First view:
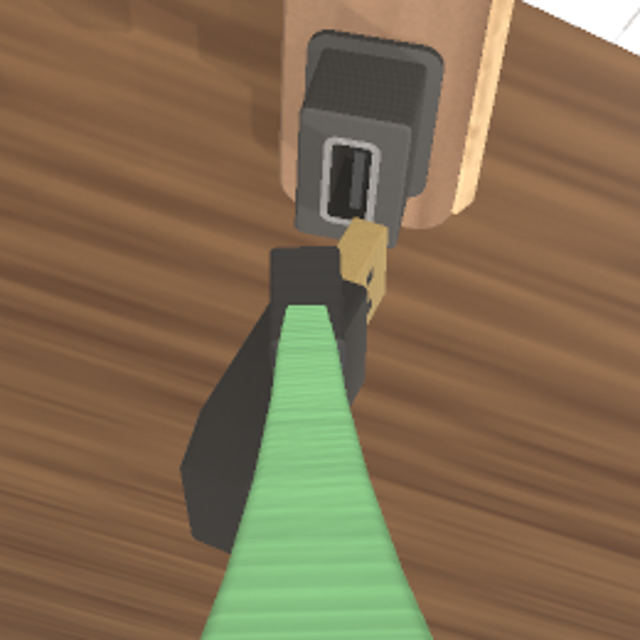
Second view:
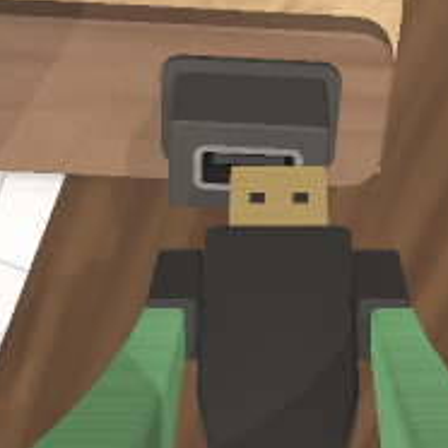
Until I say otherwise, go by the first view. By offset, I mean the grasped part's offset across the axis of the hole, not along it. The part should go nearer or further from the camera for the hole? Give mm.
Nearer, 3 mm.
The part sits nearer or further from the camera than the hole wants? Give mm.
Further, 3 mm.
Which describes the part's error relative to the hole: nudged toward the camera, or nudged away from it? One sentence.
It's nudged away from the camera.
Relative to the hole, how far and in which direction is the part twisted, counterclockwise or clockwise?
It's twisted 3° counterclockwise.
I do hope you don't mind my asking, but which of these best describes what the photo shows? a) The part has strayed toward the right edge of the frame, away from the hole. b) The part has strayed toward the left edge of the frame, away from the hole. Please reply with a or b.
a
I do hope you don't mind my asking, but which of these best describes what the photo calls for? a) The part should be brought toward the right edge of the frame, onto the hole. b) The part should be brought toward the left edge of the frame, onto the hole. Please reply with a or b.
b
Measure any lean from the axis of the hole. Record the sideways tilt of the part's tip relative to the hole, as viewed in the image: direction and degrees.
Right, 11°
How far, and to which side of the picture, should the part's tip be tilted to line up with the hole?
11° to the left
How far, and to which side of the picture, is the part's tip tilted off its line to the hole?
11° to the right
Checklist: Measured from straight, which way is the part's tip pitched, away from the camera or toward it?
The tip is pitched 2° toward the camera.
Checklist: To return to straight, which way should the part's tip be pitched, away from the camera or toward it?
The tip should be pitched 2° away from the camera.
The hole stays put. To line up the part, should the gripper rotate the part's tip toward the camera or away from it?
Rotate the tip 2° away from the camera.
